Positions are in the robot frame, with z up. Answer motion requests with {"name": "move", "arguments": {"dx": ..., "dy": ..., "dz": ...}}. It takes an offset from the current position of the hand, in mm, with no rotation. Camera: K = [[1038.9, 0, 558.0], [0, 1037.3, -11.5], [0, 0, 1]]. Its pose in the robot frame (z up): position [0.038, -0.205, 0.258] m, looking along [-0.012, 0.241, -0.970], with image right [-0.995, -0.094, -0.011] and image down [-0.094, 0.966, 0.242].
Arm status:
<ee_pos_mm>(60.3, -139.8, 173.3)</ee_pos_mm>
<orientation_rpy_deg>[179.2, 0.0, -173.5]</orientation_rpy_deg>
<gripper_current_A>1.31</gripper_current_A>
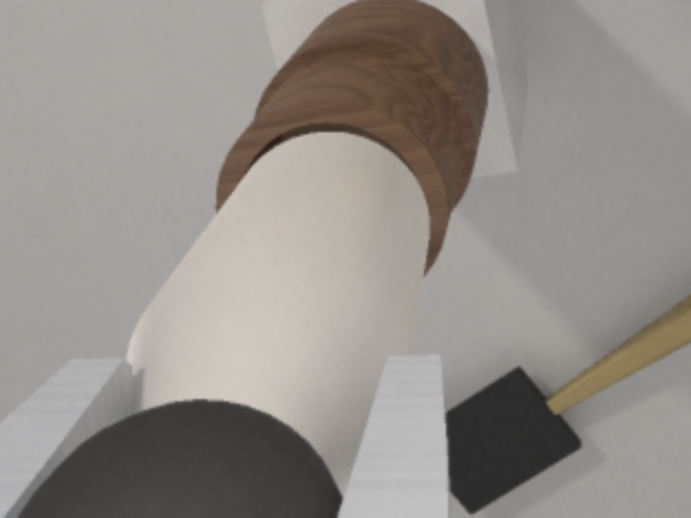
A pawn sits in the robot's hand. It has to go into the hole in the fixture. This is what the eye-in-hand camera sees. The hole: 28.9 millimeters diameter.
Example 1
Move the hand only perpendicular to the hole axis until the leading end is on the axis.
{"name": "move", "arguments": {"dx": 2.6, "dy": 4.1, "dz": 0.0}}
